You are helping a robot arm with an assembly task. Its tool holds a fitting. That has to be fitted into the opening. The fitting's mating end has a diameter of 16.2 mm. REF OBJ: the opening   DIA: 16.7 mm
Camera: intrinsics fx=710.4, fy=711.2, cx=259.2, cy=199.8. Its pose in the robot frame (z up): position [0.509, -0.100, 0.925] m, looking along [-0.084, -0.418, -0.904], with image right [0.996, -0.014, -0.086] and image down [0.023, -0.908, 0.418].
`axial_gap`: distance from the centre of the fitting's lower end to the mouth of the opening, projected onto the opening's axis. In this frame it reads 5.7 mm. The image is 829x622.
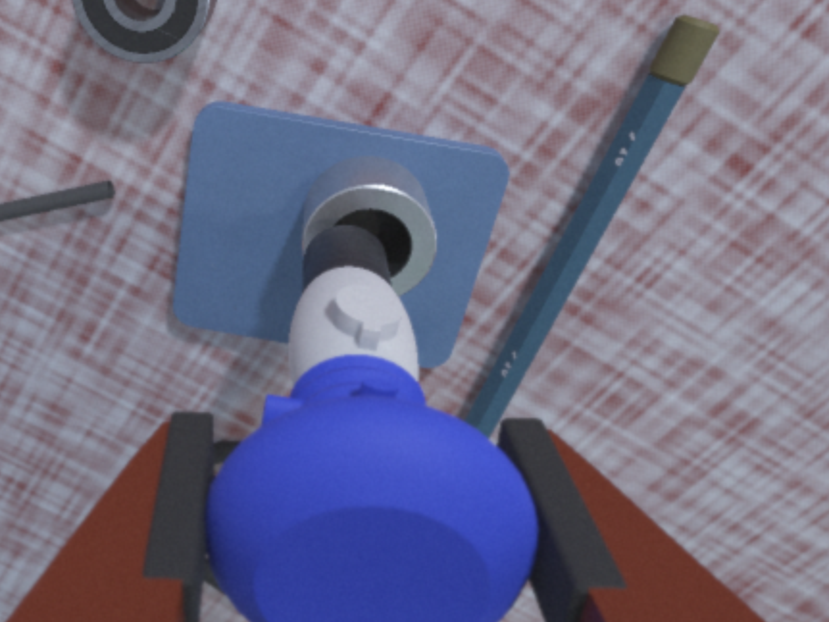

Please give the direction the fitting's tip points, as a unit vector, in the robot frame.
[-0.02, 0.00, -1.00]
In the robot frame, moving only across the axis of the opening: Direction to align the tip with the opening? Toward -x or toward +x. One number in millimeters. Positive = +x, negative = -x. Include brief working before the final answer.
Move to the right ≈ 5.1 mm, along [0.99, 0.11, 0.00]
Move away from the viewer ≈ 0.6 mm, along [0.11, -0.99, 0.00]
x: 5.1 × 0.99 + 0.6 × 0.11 = 5.1 mm
=> 5.1
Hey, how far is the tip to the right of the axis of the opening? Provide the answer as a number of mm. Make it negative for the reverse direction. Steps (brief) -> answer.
Tip at (344, 260), opening at (369, 247)
Gap along the axis ≈ 5.7 mm
Pushed straight in, it lands at (343, 246)
Its miss has a component of 25.0 px to the left
Scale that way ≈ 4.94 px/mm
Offset = 25.0 / 4.94 = 5.1 mm
=> -5.1
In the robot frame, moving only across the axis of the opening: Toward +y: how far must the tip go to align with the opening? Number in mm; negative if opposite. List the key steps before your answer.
Move to the right ≈ 5.1 mm, along [0.99, 0.11, 0.00]
Move away from the viewer ≈ 0.6 mm, along [0.11, -0.99, 0.00]
y: 5.1 × 0.11 + 0.6 × -0.99 = 0.0 mm
=> 0.0
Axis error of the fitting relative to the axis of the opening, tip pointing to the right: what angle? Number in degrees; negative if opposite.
-1
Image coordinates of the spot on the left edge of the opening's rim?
(328, 249)
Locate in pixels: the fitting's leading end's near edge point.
(341, 225)
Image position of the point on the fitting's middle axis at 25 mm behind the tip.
(350, 335)
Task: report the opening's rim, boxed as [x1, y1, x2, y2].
[328, 210, 410, 282]
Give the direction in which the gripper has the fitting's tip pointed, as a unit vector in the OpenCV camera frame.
[0.07, -0.42, 0.91]
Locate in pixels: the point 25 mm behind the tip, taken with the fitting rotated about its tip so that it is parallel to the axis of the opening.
(347, 334)
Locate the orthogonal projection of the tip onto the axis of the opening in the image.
(370, 261)
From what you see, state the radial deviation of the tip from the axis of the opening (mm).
5.1
